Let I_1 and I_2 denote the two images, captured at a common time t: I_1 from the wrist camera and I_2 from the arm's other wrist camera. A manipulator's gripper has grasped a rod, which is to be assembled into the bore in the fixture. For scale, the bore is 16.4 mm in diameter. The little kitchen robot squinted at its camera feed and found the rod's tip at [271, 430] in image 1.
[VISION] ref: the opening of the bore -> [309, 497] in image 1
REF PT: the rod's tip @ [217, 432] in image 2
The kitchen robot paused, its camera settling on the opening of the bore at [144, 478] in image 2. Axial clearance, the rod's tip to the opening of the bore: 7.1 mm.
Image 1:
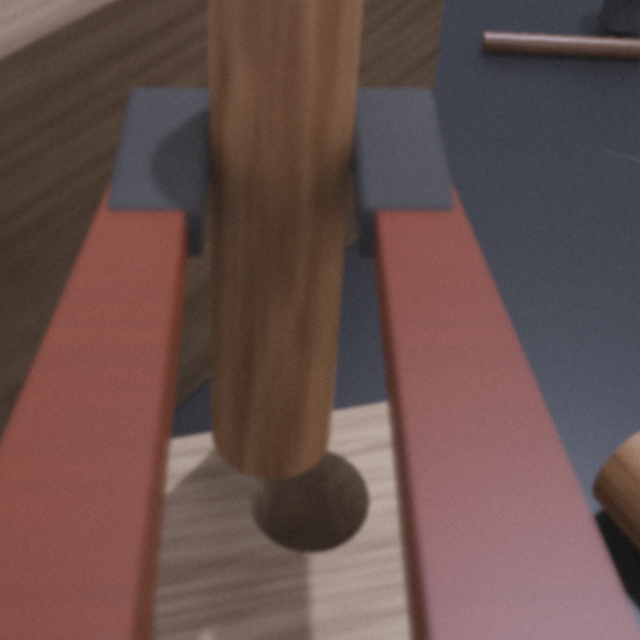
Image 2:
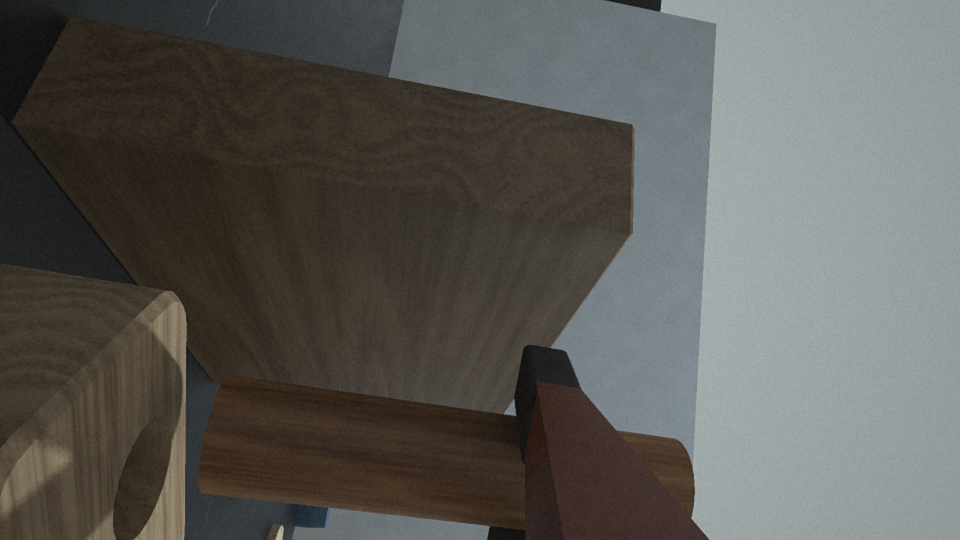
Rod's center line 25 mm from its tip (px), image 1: [276, 286]
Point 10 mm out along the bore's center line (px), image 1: [311, 449]
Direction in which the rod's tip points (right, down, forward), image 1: [-0.03, 0.87, 0.49]
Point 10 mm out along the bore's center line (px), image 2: [221, 489]
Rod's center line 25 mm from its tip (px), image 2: [394, 455]
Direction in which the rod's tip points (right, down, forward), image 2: [-0.97, -0.17, -0.16]
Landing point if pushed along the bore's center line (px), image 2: [165, 425]
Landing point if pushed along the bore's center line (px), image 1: [270, 464]
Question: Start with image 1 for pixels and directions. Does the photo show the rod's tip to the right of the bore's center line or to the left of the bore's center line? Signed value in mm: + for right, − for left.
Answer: -5.4
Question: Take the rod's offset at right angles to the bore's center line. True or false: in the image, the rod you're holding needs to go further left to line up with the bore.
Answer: False
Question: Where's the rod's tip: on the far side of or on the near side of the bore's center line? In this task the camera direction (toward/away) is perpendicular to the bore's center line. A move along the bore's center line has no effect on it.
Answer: Far side
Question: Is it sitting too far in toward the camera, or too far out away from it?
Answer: Too far out away from it
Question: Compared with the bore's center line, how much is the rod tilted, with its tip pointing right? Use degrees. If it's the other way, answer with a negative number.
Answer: -0.9
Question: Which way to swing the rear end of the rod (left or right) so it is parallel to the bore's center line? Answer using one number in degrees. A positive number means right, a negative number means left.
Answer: -0.9
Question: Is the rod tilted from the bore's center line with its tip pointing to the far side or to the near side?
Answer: Near side
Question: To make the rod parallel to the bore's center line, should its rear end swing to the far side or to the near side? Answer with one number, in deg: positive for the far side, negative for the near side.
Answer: -4.3
